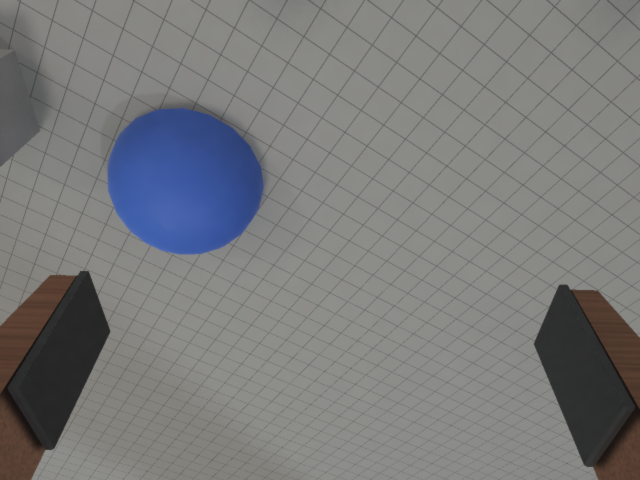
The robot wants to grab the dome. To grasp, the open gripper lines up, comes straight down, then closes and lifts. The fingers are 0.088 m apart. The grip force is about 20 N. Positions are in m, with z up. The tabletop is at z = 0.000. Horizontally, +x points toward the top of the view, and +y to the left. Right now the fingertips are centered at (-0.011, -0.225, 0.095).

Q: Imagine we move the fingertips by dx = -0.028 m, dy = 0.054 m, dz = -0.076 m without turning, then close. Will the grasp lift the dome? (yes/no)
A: no

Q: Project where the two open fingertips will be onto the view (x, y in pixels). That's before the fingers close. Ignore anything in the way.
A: (53, 204) and (297, 210)

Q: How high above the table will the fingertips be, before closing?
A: 0.018 m

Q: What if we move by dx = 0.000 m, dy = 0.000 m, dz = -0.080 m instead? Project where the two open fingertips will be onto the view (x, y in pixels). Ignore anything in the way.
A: (193, 129) and (461, 136)

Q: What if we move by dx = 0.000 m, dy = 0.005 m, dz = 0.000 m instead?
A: (75, 301) and (518, 314)
